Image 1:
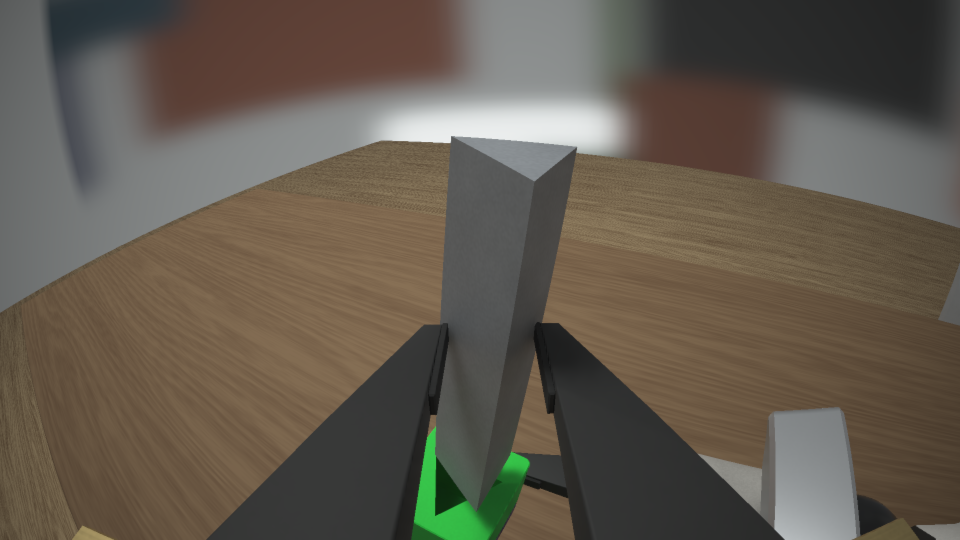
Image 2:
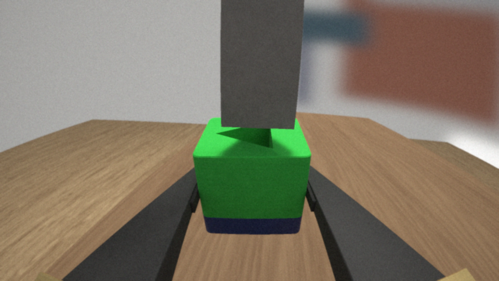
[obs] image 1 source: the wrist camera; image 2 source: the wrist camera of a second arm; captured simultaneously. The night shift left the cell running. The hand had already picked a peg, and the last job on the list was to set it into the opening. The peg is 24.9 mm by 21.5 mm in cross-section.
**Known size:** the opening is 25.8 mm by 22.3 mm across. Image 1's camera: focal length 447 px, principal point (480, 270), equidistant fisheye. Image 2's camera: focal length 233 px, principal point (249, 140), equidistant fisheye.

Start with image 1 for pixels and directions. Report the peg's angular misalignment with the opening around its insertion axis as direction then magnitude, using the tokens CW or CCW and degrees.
CCW 30.7
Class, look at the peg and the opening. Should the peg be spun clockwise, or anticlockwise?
clockwise
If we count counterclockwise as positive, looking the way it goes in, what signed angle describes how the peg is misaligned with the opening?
30.7°
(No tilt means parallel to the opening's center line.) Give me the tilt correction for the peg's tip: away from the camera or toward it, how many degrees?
Away from the camera, 2.6°
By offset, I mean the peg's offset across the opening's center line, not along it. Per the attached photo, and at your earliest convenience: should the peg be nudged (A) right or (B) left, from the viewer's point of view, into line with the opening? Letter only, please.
B
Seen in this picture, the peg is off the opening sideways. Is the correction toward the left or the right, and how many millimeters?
Toward the left, 4.8 mm
